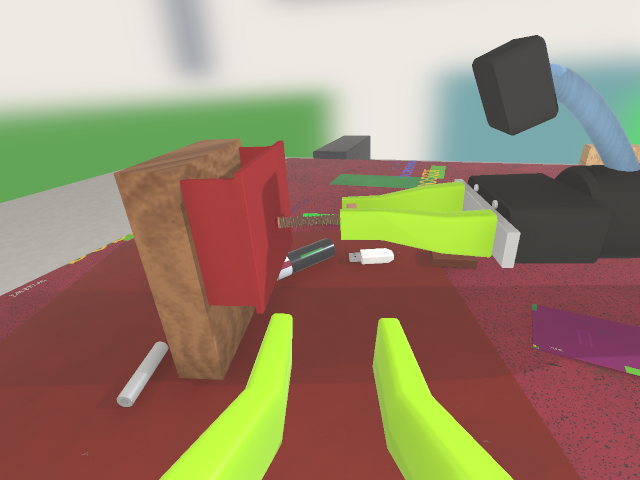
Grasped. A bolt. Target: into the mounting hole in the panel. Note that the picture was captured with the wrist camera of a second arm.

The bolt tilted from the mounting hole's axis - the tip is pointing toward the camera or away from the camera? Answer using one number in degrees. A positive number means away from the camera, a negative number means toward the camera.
-8

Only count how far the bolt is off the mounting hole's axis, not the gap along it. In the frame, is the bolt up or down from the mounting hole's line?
It's up from the line in the frame.

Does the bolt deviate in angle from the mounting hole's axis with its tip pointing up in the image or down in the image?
Down

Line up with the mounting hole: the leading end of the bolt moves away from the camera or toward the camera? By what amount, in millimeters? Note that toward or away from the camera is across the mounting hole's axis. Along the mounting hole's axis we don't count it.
Hard to tell from this view: probably between 7.0 mm toward and 4.0 mm away. A closer look or another angle would help.

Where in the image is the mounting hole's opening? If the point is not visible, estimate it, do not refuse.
(276, 226)

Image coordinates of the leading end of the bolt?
(278, 222)

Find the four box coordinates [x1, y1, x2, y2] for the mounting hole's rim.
[274, 220, 277, 233]

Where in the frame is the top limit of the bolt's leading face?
(277, 217)

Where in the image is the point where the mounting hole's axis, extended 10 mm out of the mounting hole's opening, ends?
(291, 226)

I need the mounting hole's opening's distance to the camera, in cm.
22.1 cm

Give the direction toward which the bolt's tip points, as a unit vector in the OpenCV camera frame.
[-1.00, 0.07, -0.02]

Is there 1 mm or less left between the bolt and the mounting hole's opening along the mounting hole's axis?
Yes

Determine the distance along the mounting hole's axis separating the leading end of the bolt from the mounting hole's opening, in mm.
0.7 mm

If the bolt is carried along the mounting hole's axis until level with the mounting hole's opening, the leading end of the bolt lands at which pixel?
(277, 222)

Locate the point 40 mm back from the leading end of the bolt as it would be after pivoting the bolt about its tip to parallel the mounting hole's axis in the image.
(338, 222)

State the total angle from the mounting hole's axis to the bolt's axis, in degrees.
9°
